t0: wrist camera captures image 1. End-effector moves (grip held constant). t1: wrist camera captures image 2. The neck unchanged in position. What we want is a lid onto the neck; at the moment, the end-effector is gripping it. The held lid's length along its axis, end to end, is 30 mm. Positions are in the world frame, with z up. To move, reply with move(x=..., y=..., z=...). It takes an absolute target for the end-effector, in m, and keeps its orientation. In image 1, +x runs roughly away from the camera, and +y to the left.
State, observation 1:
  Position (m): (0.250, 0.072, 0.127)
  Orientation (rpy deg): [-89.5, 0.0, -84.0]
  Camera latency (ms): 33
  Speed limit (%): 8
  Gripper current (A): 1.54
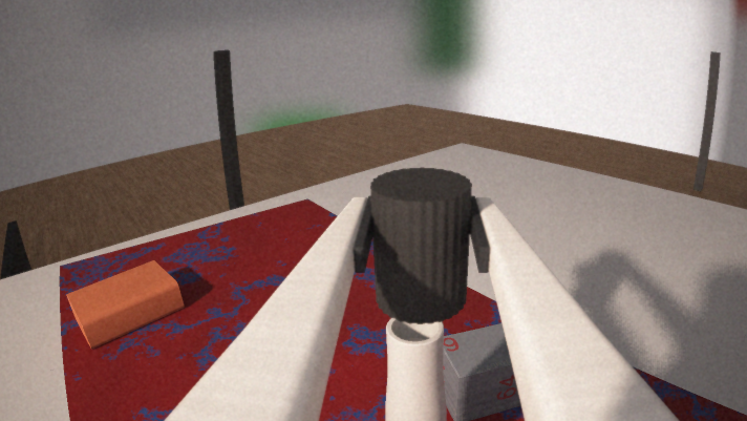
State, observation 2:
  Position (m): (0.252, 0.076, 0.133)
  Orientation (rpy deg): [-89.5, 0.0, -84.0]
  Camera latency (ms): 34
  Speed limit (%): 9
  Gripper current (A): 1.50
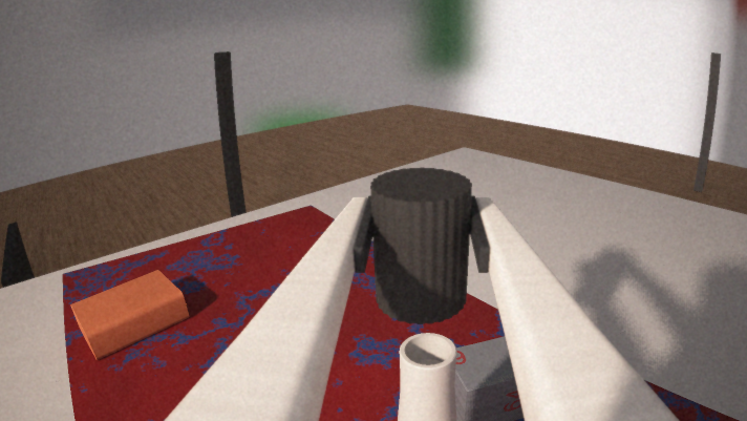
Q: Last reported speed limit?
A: 9%

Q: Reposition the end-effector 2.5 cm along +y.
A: move(x=0.252, y=0.101, z=0.133)

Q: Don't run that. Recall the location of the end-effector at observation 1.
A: (0.250, 0.072, 0.127)
